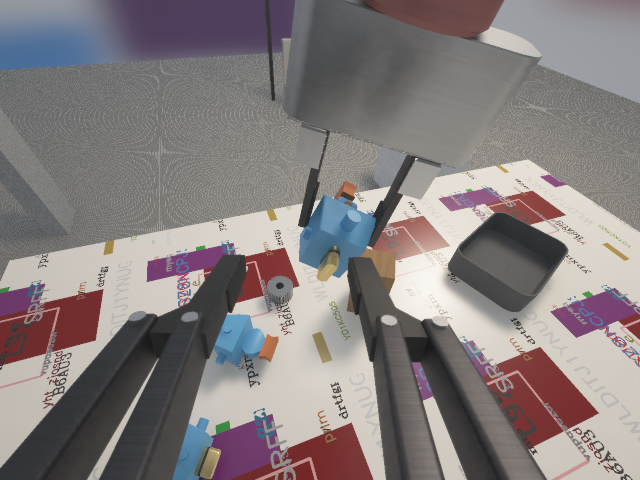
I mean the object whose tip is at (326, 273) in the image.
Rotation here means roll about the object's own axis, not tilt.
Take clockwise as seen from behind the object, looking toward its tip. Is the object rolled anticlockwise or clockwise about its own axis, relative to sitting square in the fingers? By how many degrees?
Anticlockwise, 11.4 degrees
